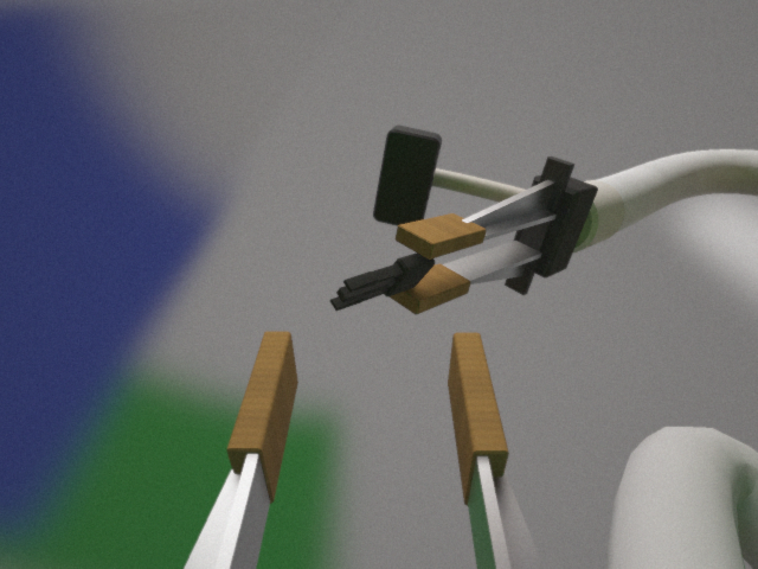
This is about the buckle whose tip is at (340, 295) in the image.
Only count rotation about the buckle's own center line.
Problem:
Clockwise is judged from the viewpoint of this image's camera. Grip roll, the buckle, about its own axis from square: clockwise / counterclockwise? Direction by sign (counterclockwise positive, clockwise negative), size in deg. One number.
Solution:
-26
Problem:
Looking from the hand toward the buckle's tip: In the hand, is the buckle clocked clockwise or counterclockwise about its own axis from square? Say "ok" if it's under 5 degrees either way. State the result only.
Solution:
Counterclockwise
